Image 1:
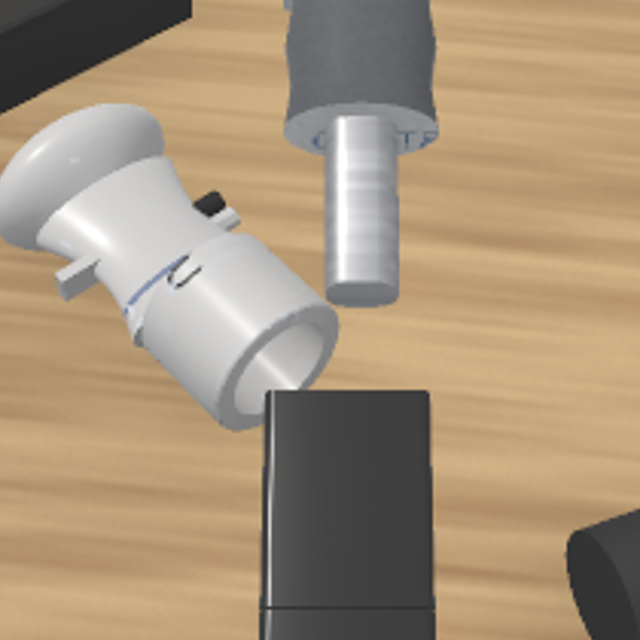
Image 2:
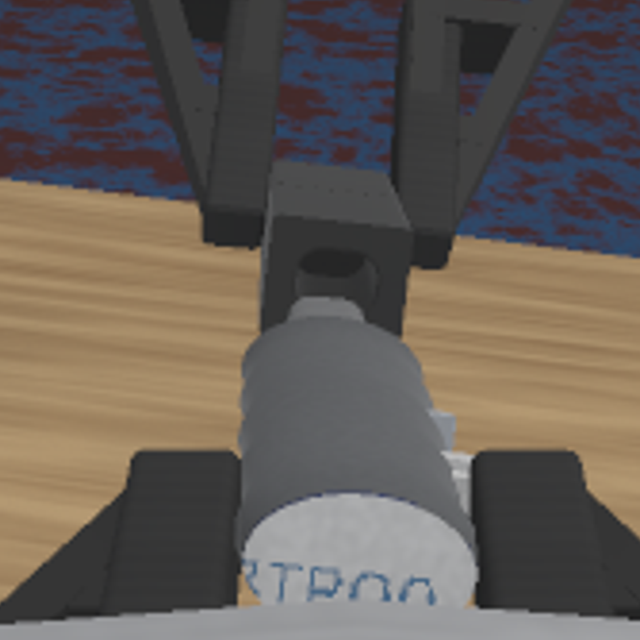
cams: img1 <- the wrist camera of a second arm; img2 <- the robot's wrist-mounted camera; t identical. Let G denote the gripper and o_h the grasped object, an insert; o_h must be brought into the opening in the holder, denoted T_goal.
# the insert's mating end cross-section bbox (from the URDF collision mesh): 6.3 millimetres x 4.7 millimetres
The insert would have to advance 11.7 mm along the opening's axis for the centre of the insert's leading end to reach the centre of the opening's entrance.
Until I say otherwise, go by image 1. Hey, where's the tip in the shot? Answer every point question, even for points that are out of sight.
(361, 294)
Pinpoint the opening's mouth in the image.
(347, 418)
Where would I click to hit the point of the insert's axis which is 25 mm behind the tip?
(360, 47)
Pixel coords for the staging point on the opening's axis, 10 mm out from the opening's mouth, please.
(347, 306)
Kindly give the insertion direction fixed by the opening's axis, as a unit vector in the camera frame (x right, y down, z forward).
[0.00, 0.92, -0.39]
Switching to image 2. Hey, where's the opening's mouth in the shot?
(336, 282)
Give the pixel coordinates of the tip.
(325, 324)
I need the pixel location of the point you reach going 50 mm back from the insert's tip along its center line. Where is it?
(354, 529)
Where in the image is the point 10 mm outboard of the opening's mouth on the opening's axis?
(341, 307)
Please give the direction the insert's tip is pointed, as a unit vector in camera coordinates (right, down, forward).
[-0.04, -0.11, 0.99]
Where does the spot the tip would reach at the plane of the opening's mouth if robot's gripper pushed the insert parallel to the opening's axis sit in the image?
(321, 294)
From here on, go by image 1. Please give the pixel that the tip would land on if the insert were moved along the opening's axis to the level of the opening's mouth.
(362, 424)
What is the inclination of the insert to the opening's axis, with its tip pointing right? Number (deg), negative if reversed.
0
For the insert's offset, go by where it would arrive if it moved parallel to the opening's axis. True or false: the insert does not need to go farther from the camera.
True
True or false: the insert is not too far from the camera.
False
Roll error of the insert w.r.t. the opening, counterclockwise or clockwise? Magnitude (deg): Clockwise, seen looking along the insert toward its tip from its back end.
0 deg
